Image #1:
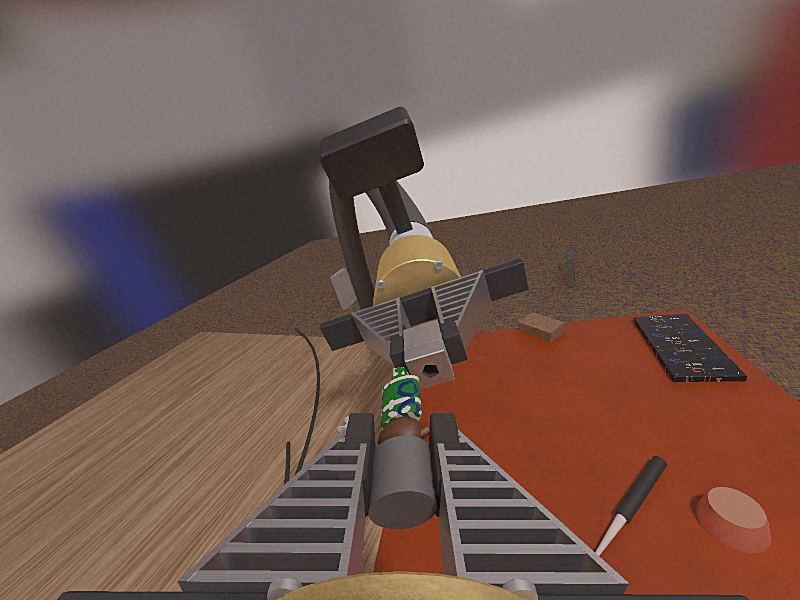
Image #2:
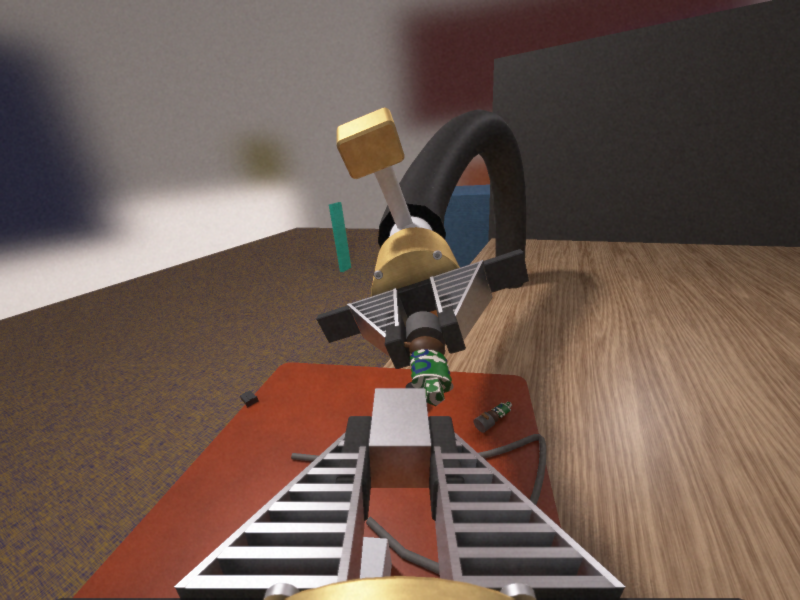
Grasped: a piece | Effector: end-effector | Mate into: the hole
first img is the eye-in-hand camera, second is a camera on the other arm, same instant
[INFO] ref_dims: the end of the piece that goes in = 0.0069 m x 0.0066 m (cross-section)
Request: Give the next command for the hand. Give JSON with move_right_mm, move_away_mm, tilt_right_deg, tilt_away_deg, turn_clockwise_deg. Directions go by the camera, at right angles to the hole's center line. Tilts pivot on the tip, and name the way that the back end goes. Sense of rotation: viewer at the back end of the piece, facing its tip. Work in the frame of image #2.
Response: {"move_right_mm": -12.1, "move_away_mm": 2.5, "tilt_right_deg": 0, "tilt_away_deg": 0, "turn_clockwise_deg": 9}
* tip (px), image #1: (400, 373)
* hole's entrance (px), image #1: (430, 371)
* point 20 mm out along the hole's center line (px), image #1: (435, 407)
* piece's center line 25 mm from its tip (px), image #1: (401, 421)
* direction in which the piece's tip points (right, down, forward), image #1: [-0.01, -0.44, 0.90]
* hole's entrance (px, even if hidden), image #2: (400, 406)
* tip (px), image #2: (434, 398)
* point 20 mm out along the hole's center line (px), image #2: (400, 372)
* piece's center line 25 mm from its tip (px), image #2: (428, 357)
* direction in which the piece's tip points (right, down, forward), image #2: [0.00, 0.39, -0.92]
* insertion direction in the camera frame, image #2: [0.00, 0.39, -0.92]
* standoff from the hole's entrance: 0.2 mm
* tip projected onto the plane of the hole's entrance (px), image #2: (434, 398)
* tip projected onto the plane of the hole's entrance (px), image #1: (400, 372)
